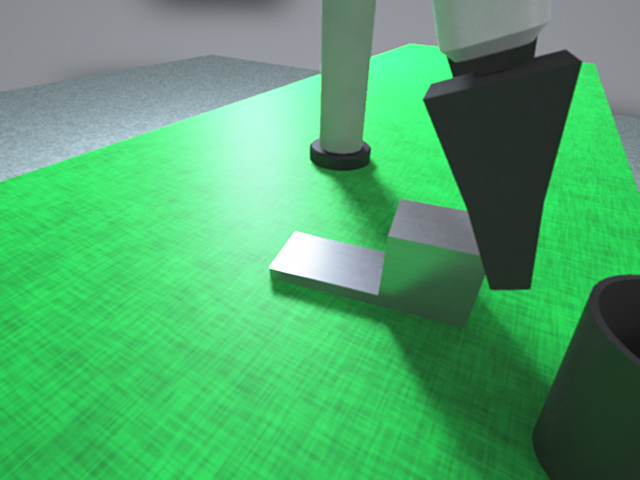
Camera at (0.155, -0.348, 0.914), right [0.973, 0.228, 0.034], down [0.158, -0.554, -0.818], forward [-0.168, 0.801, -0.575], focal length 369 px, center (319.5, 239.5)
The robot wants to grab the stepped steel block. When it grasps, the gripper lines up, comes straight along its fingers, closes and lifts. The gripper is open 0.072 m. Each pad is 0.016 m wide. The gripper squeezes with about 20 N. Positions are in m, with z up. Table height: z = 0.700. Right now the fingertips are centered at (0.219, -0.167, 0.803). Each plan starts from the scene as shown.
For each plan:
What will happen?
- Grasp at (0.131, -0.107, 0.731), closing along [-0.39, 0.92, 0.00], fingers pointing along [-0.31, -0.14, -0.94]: It slips out of the fingers as they lift.
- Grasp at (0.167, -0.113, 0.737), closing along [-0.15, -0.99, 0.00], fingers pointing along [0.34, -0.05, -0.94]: A finger hits the stepped steel block on the way in.
